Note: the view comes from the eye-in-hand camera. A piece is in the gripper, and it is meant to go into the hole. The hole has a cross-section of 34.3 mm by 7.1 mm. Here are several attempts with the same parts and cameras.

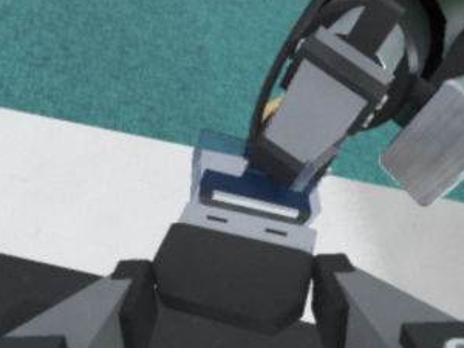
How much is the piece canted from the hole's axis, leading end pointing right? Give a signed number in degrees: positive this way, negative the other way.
+19
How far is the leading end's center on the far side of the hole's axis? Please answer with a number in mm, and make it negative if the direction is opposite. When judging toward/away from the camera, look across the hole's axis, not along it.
-12
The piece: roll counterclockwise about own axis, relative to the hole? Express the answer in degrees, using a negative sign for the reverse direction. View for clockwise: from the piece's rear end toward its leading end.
+23
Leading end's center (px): (250, 222)

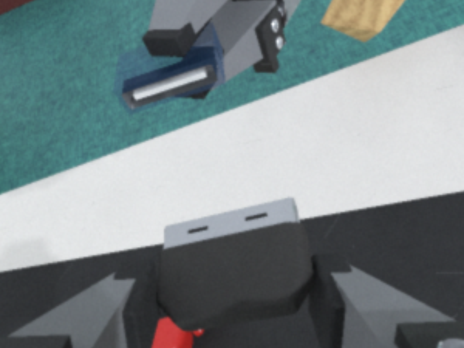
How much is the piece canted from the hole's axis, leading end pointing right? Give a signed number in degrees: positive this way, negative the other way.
+1
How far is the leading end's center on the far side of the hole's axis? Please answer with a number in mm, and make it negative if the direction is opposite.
-7
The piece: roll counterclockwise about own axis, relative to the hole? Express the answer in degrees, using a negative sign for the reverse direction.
0
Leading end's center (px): (230, 218)

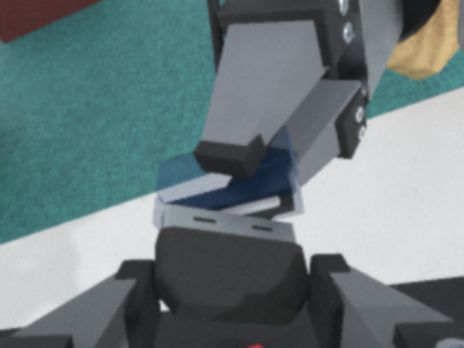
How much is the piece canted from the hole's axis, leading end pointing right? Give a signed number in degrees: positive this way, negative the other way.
-4
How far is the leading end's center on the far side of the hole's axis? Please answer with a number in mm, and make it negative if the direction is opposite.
0
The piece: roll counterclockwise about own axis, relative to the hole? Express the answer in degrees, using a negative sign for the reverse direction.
-38
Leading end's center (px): (228, 221)

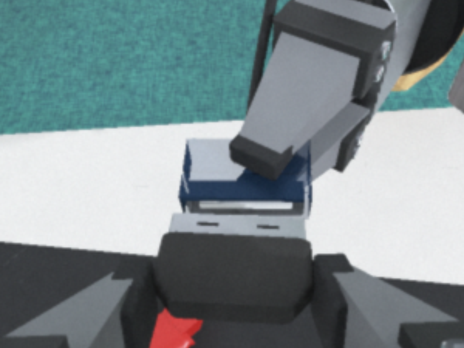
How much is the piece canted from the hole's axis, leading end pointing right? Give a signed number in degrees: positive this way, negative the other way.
+1
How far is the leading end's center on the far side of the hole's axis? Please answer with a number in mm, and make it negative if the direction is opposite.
-10
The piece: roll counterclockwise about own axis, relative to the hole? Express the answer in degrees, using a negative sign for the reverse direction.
-3
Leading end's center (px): (238, 224)

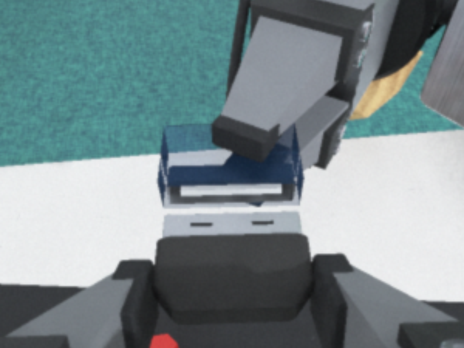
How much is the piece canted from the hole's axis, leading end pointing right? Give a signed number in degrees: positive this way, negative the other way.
0
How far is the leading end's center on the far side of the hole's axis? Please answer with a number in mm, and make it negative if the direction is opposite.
0
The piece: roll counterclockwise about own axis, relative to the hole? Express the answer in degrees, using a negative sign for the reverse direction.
0
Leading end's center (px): (232, 220)

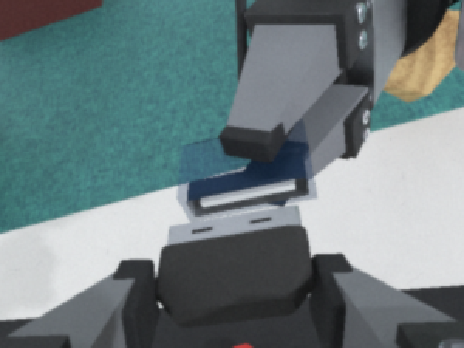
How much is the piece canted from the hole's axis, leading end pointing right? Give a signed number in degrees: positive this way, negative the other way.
+1
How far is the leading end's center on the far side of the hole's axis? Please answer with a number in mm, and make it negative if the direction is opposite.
-2
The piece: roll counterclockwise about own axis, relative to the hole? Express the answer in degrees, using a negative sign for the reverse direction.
-1
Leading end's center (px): (234, 223)

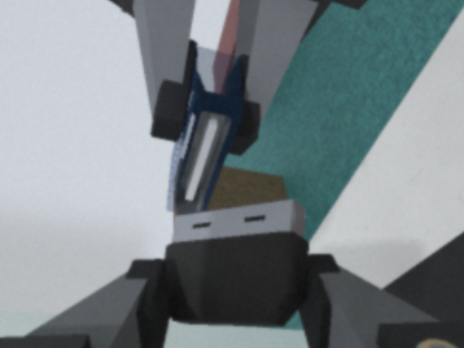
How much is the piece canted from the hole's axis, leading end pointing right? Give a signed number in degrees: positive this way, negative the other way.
+6
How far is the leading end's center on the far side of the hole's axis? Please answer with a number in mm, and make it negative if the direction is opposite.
+3
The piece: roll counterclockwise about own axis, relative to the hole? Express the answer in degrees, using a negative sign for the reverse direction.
-41
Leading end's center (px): (236, 212)

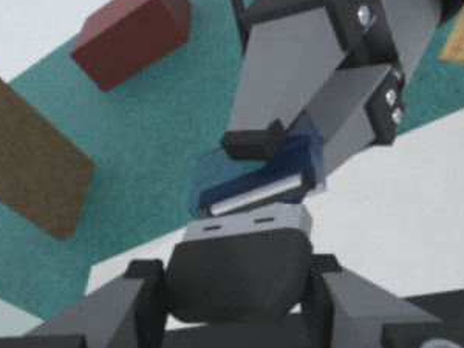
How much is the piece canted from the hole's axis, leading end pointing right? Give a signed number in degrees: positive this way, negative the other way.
+10
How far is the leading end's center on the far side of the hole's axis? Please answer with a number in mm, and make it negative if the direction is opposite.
-3
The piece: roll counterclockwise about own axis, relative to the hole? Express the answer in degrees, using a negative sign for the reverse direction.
-1
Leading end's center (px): (246, 221)
